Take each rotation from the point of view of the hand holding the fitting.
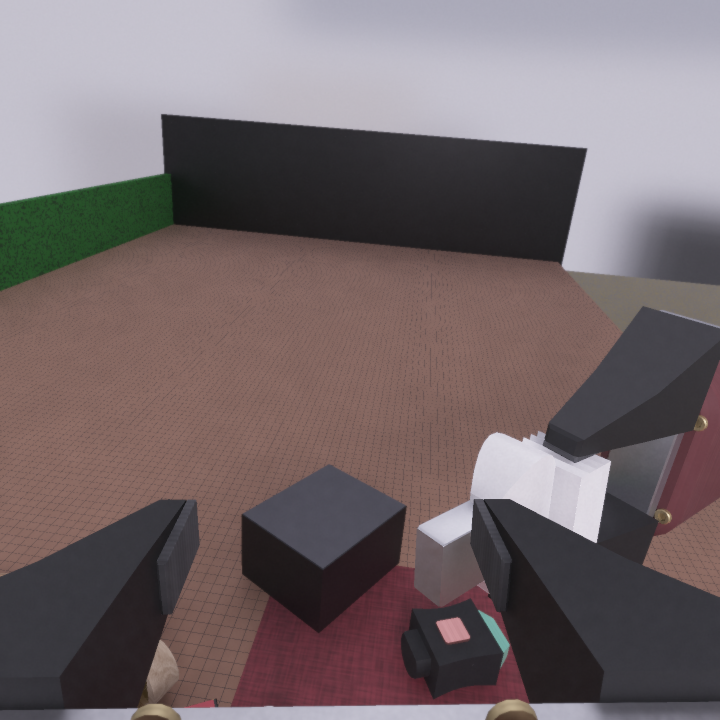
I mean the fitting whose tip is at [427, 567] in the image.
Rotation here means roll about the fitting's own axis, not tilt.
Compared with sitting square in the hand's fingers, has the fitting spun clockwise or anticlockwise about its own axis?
Clockwise
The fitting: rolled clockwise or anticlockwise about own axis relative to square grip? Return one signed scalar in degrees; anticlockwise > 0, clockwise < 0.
-5
